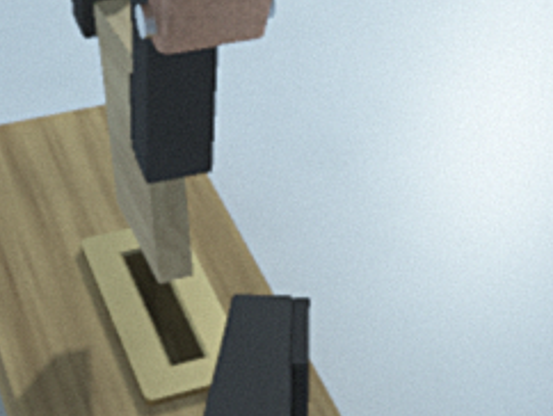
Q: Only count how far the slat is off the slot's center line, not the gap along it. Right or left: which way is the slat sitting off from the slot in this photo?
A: left

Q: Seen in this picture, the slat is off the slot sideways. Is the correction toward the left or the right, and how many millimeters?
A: Toward the right, 1.5 mm

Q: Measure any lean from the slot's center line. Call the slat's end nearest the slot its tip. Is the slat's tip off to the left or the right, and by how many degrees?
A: The right, 4.0°

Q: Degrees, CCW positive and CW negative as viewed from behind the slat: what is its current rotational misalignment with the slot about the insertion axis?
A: -2.0°

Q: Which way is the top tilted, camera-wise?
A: Away from the camera.

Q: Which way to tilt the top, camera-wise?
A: Toward the camera.
